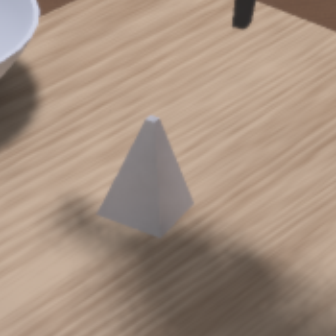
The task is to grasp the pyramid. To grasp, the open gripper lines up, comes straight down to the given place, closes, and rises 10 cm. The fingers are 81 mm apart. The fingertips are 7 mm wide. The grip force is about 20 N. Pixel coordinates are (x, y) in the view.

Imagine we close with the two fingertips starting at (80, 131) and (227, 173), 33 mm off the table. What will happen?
It's held firmly, and lifts cleanly.
